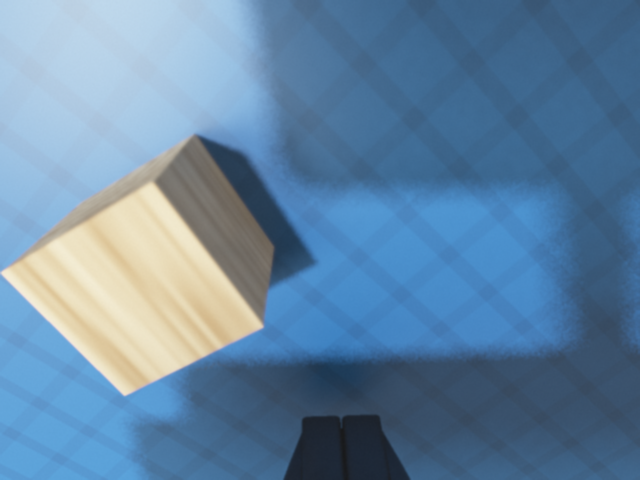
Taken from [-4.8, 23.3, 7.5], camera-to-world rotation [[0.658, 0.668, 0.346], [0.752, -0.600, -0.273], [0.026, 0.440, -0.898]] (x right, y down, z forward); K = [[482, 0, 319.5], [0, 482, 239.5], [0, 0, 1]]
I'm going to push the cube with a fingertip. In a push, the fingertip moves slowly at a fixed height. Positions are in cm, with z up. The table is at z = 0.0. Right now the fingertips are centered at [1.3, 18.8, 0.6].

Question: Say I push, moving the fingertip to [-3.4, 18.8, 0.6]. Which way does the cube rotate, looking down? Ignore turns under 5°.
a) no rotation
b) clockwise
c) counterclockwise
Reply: b

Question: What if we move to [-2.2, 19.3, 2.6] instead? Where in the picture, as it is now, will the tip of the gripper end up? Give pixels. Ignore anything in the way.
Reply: [210, 389]
